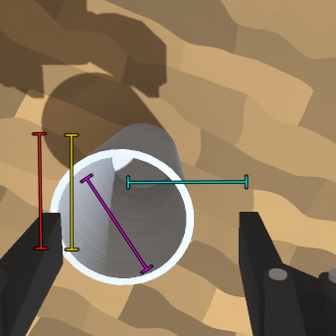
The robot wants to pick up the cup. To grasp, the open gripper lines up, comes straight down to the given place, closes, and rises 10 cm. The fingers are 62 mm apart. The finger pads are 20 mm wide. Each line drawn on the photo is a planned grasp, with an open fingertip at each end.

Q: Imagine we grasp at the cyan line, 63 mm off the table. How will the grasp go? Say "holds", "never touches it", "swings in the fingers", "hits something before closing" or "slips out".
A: holds
